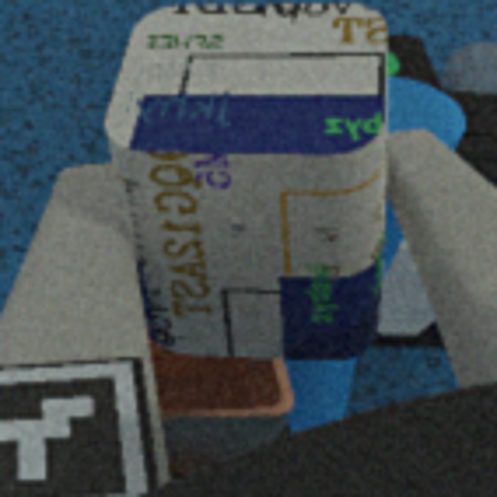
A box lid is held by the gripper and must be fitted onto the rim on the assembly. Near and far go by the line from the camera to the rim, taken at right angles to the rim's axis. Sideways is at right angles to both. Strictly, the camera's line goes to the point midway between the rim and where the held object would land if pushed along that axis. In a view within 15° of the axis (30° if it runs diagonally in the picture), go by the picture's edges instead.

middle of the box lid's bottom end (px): (268, 283)

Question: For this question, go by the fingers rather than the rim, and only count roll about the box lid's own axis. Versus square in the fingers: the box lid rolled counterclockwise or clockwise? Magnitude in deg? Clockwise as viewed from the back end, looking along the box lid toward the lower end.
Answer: 18° clockwise

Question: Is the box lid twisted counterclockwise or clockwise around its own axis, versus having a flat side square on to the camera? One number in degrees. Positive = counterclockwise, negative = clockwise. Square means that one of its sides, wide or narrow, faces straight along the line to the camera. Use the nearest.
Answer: -10
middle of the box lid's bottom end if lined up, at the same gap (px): (225, 271)

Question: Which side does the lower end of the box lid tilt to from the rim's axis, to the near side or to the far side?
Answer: far side

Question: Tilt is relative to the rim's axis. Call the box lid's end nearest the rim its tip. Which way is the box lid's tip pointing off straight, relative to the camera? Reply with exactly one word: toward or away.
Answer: away
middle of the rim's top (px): (198, 362)

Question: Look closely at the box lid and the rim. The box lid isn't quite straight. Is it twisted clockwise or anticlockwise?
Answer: clockwise
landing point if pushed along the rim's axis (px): (238, 373)
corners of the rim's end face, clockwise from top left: (103, 311), (269, 311), (298, 413), (115, 417)
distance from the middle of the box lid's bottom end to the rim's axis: 5.4 mm
